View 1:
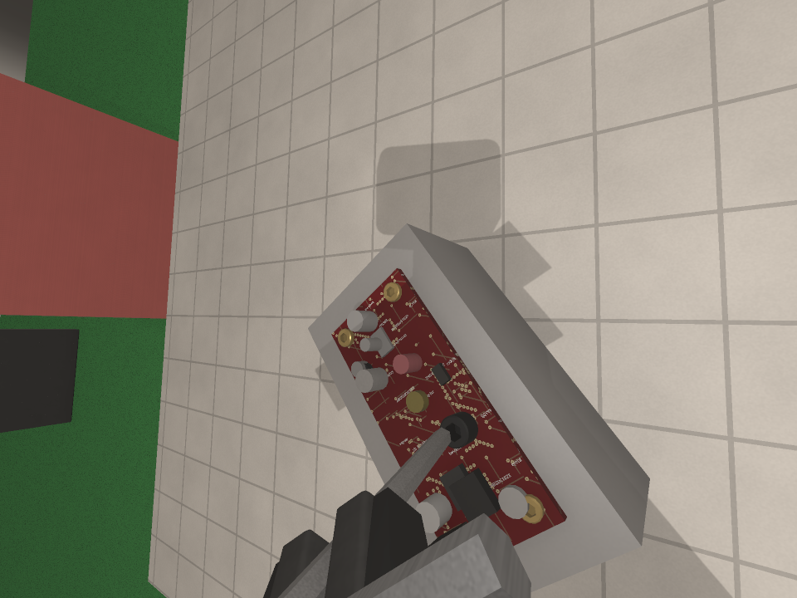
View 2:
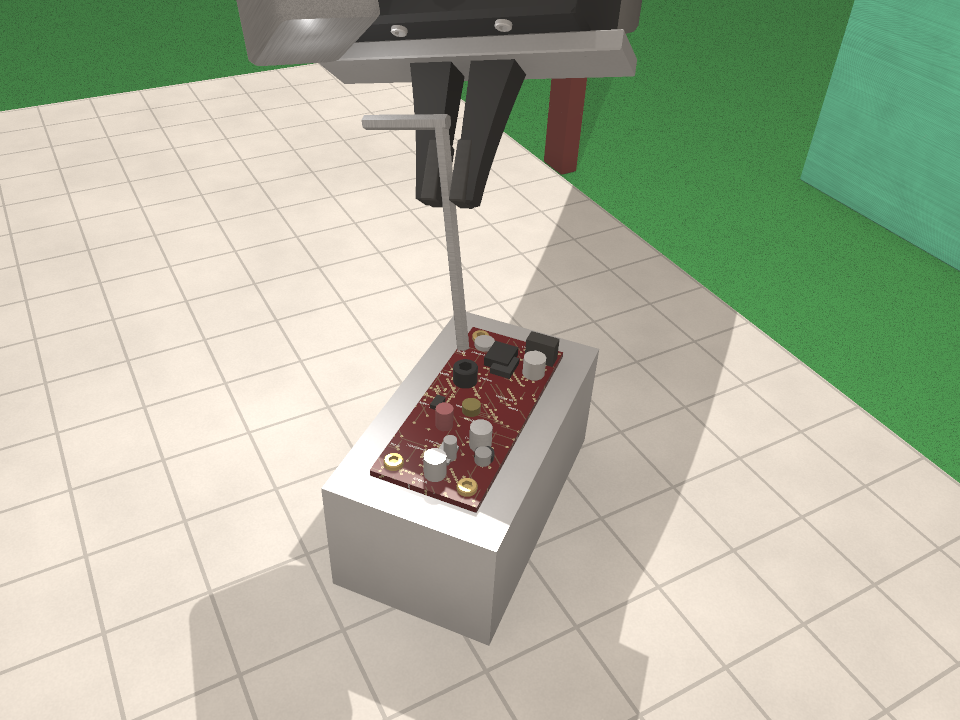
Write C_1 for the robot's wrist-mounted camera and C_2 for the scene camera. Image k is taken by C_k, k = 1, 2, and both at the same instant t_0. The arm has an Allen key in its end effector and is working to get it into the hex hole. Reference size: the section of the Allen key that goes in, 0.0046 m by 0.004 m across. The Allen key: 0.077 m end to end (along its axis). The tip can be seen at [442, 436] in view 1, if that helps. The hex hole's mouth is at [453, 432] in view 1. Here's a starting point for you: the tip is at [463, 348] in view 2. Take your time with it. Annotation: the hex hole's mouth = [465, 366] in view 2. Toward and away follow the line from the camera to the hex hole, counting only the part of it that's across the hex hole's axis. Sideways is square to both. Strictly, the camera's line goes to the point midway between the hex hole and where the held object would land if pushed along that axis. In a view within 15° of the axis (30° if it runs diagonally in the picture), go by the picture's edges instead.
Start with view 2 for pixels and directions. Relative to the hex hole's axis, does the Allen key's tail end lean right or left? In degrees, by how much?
7° left
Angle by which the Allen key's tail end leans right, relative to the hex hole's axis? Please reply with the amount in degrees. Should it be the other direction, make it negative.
-7
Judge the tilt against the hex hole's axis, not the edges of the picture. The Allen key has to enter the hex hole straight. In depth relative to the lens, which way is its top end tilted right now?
Away from the lens
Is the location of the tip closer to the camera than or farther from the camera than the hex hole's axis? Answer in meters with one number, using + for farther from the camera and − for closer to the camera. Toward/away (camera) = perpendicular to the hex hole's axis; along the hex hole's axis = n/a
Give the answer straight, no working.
0.0004
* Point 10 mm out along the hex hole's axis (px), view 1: [434, 441]
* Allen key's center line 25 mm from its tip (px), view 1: [412, 473]
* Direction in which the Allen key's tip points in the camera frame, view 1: [0.34, 0.07, 0.94]
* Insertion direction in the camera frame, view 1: [0.57, 0.08, 0.81]
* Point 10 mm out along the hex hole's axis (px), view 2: [466, 343]
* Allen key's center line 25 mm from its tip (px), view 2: [456, 278]
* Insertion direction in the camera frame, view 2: [-0.03, 0.77, 0.63]
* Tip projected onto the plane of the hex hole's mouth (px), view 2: [462, 365]
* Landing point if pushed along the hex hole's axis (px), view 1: [456, 430]
